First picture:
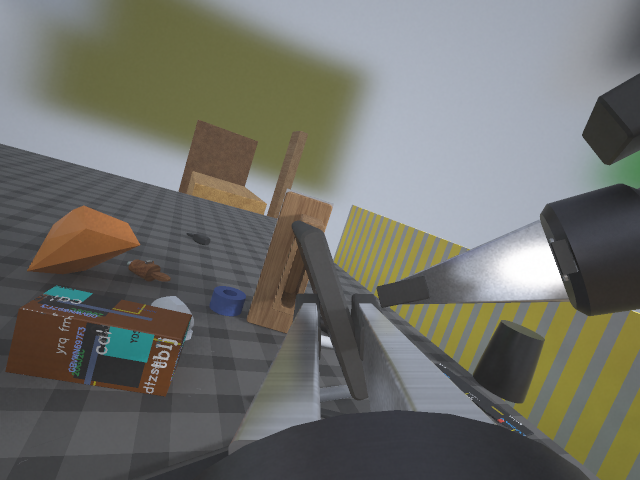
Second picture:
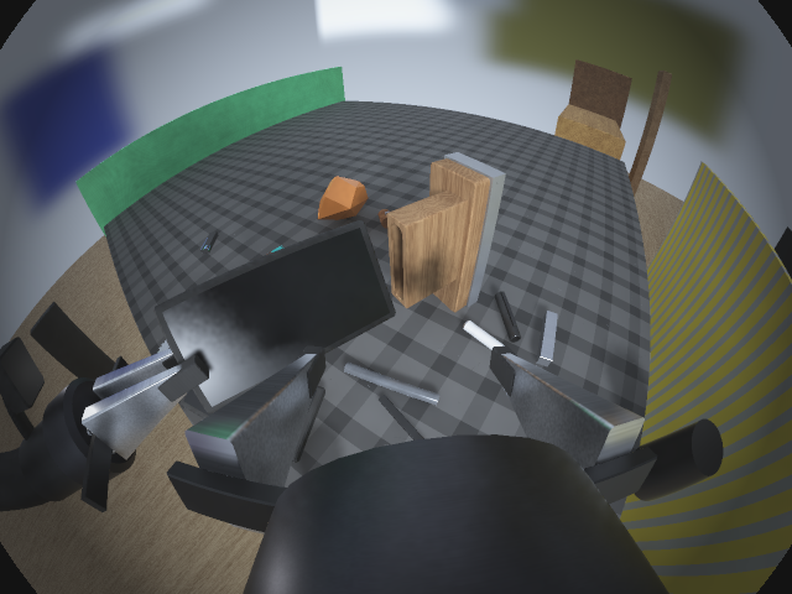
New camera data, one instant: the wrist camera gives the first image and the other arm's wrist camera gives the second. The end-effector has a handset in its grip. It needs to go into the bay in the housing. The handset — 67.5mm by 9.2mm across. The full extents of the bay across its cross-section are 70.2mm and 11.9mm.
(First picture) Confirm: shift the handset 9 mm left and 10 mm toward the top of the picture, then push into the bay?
Not yet. That move goes the wrong way. Swing the handset's rear end 4.2° left and 5.2° toward the bottom of the picture, pivoting on its tip. Roll it 35.8° clockwise, as seen from its rear end. Move the handset 9 mm left and 10 mm toward the bottom of the picture. Then guide it straight in.
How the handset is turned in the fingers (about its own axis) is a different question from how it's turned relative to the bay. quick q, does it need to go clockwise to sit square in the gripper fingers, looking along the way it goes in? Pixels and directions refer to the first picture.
yes
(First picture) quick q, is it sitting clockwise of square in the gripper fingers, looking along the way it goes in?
no
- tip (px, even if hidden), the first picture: (309, 262)
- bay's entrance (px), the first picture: (298, 269)
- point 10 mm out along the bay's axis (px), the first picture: (297, 272)
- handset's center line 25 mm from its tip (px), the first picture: (312, 268)
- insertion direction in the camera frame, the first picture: [-0.04, -0.15, 0.99]
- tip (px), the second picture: (378, 268)
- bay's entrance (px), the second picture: (397, 265)
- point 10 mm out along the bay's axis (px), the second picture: (386, 271)
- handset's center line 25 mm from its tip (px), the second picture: (345, 283)
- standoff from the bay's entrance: 19 mm
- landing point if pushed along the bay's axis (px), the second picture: (402, 256)
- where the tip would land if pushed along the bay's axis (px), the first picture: (309, 257)
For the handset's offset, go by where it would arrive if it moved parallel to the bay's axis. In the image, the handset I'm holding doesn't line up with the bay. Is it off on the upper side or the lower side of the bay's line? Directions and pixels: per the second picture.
upper
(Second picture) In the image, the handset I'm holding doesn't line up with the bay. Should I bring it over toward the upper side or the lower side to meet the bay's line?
lower
